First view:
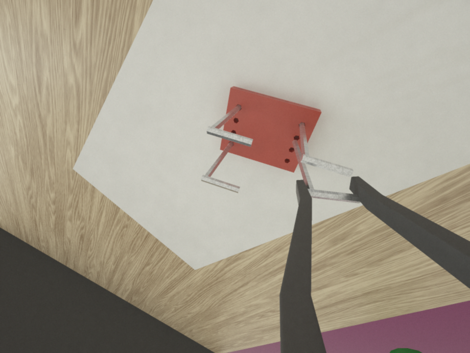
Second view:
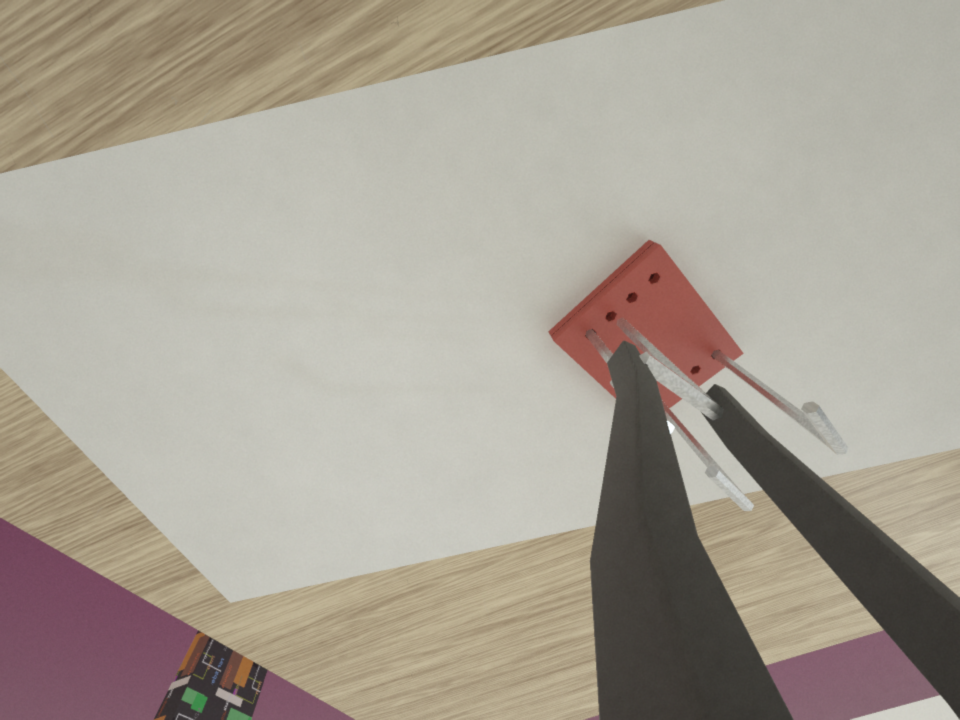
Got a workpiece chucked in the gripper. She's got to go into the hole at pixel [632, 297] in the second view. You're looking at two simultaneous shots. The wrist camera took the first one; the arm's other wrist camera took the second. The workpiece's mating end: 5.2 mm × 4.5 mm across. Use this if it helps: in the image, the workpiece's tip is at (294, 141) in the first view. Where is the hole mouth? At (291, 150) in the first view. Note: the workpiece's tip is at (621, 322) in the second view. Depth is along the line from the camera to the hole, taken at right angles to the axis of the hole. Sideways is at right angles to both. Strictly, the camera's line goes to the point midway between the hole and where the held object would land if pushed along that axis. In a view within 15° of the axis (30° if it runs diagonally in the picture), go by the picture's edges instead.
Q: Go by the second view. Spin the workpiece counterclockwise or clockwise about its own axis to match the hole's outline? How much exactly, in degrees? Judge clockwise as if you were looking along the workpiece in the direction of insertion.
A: clockwise, 9 degrees
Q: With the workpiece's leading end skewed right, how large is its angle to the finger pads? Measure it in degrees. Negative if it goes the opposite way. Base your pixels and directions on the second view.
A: -3
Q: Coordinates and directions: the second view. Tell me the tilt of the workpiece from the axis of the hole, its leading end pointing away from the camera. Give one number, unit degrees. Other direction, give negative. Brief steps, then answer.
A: If it were straight, the workpiece would be seen about 34° from end-on
It's seen about 27° from end-on
Its tail end leans 34 - 27 = 7° toward the camera, so its leading end points away from the camera
Answer: 7
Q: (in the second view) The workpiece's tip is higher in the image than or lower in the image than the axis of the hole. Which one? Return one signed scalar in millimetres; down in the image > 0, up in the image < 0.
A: 12.0
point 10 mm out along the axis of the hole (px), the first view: (291, 154)
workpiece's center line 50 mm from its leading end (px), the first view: (303, 168)
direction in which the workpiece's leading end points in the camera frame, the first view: [0.14, -0.54, 0.83]
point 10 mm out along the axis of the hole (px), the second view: (641, 305)
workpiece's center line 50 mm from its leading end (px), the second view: (666, 365)
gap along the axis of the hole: 7.6 mm
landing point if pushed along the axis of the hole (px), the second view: (614, 316)
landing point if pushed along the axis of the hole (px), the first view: (294, 139)
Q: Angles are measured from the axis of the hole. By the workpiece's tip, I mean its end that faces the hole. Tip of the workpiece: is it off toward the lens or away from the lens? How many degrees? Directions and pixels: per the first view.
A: Toward the lens, 2°
